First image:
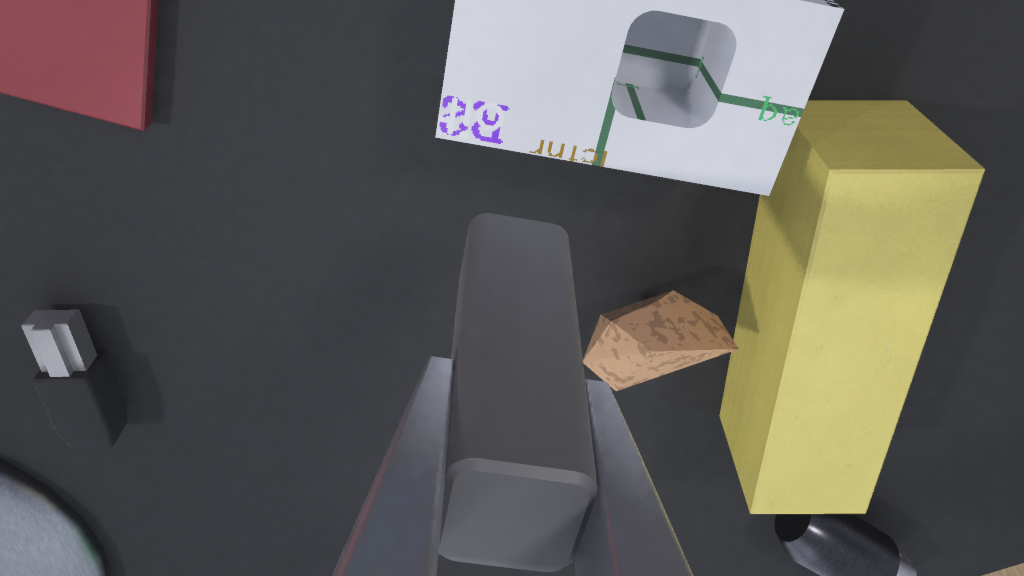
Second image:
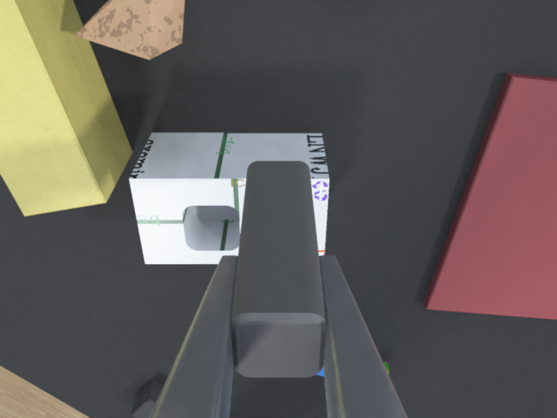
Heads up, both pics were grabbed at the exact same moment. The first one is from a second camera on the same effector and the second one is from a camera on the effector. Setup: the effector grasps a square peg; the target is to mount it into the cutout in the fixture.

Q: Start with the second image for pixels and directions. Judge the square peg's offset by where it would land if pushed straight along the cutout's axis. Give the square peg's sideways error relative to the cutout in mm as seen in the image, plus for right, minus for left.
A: +18.5 mm
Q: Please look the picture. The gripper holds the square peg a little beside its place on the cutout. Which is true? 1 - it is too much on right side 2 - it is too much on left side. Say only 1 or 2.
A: 1
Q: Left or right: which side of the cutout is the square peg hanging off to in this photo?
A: right
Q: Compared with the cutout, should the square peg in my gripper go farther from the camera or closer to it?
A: It should go farther from the camera.
